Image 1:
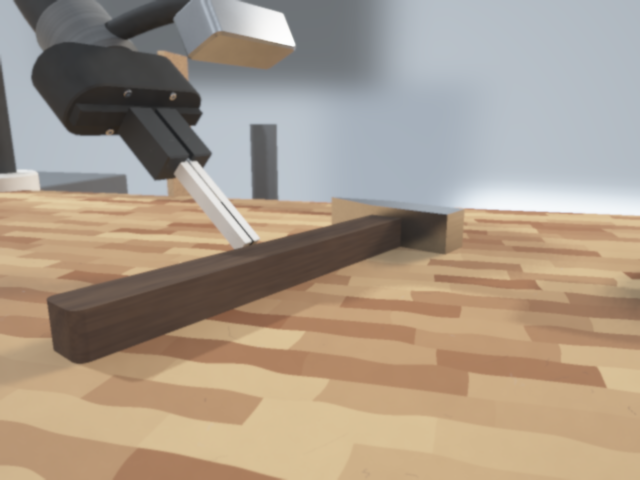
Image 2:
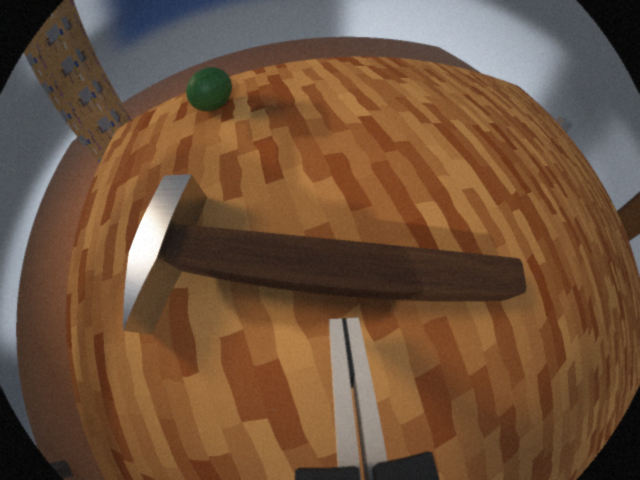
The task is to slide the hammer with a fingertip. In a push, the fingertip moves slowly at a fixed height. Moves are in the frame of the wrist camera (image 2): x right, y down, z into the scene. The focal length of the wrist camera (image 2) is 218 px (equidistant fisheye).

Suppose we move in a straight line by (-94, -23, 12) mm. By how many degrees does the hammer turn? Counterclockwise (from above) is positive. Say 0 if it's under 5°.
0
